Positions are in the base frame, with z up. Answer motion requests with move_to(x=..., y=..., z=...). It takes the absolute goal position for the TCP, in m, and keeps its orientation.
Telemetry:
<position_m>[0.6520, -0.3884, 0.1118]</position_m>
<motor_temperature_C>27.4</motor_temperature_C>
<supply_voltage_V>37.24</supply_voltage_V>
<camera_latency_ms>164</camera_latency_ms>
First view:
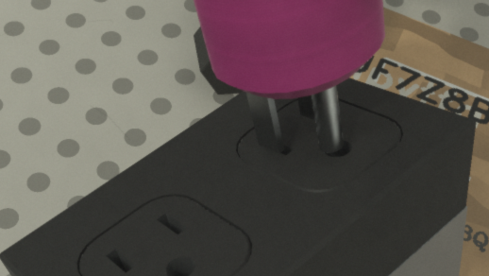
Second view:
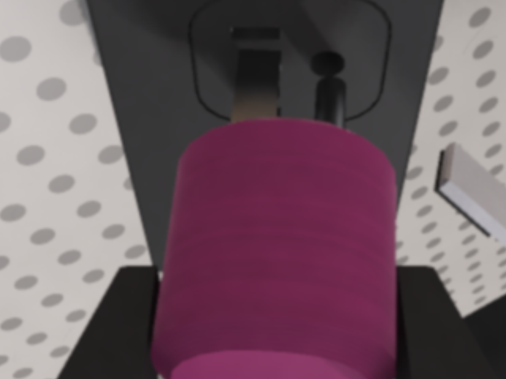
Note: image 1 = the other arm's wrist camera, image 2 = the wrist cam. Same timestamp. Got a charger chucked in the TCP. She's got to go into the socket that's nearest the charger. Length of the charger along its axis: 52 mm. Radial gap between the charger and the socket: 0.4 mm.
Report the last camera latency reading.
164 ms
